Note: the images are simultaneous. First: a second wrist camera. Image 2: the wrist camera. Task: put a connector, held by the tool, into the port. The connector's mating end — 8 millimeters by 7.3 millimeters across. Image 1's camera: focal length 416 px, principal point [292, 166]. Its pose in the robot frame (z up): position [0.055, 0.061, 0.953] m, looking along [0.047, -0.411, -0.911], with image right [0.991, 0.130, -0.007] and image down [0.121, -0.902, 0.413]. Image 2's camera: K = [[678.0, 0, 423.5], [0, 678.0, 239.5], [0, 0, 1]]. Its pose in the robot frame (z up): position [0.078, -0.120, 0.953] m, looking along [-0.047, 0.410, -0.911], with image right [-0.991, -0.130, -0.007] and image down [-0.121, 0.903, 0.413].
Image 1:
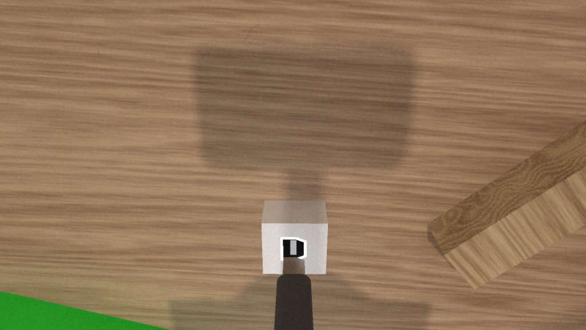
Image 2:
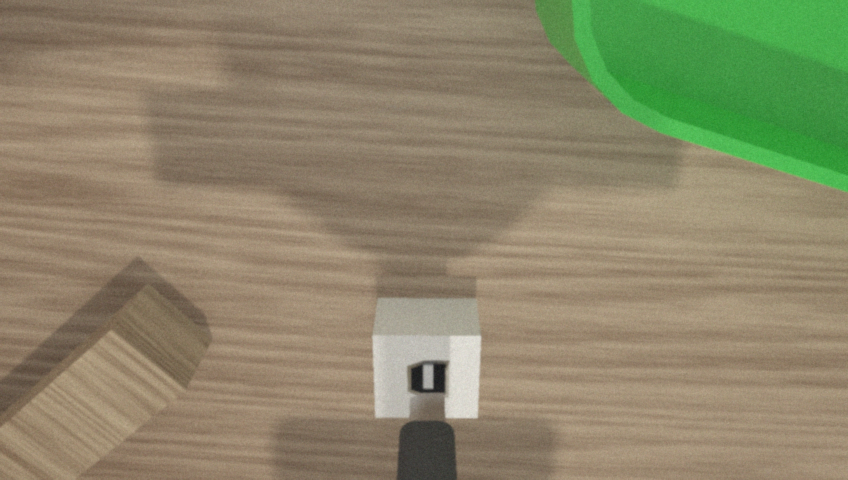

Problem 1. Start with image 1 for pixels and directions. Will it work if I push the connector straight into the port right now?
Yes. It's lined up and straight, so push it straight in.
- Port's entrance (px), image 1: [293, 248]
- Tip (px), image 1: [294, 266]
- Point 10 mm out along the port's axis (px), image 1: [293, 266]
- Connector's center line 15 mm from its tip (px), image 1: [293, 296]
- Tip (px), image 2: [427, 407]
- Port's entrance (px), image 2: [428, 379]
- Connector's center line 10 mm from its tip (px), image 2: [427, 439]
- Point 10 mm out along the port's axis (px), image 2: [428, 407]
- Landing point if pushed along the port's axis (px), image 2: [427, 379]
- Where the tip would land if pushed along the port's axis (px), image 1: [294, 248]
